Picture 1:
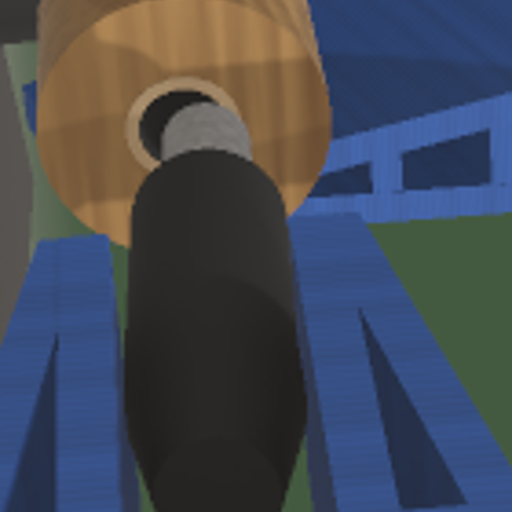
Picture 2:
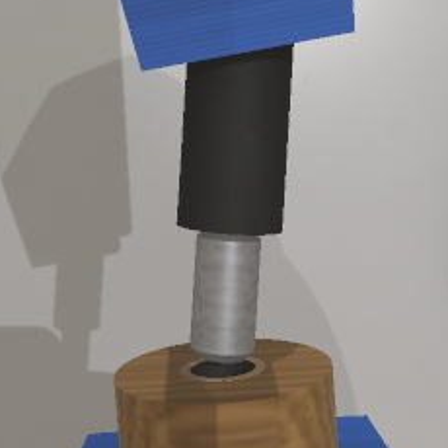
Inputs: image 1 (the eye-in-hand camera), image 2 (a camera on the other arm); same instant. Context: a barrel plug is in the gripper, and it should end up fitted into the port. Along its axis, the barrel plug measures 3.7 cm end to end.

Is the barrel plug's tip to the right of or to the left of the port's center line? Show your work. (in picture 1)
Tip at (206, 138), port at (183, 128)
Gap along the axis ≈ 1.3 mm
Pushed straight in, it lands at (204, 127)
Its miss has a component of 20.9 px right
Scale that way ≈ 15.78 px/mm
Offset = 20.9 / 15.78 = 1.3 mm
Answer: right
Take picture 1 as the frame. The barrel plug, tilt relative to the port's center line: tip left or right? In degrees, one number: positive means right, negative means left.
2
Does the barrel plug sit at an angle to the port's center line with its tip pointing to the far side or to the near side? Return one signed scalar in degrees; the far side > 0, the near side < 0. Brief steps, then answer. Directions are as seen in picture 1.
Tip at (206, 138)
30 mm back along its center line: (214, 410)
If it were straight, that would be at (245, 483)
The difference has a component of 70.8 px to the near side
At about 17.22 px/mm, that's 70.8 / 17.22 = 4.1 mm
Its tail end leans asin(4.1 / 30) = 8° that way, so its tip points to the far side
Answer: 8
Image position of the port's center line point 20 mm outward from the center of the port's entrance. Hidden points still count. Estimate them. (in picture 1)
(203, 333)
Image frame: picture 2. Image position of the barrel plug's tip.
(221, 357)
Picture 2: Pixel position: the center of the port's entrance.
(222, 368)
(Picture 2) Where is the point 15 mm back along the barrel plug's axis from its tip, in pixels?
(232, 180)
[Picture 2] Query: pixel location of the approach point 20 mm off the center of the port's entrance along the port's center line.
(205, 136)
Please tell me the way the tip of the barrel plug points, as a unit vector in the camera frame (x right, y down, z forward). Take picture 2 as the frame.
[-0.06, 1.00, -0.01]
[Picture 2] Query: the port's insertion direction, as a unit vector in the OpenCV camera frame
[0.08, 1.00, 0.02]
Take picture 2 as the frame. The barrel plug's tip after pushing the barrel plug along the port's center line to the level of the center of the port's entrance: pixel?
(222, 372)
